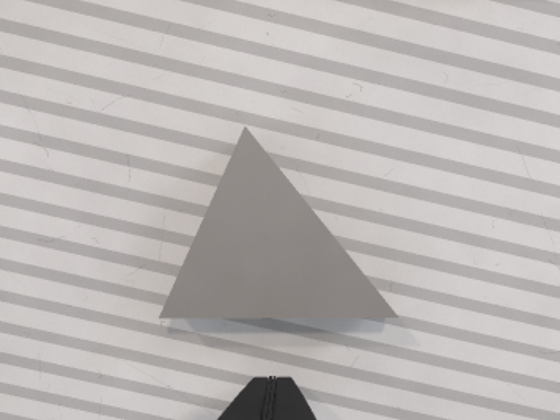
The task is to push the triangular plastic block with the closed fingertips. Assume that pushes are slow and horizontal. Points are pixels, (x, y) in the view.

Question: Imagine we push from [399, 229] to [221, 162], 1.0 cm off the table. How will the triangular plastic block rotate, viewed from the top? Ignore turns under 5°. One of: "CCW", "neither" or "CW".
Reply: CCW
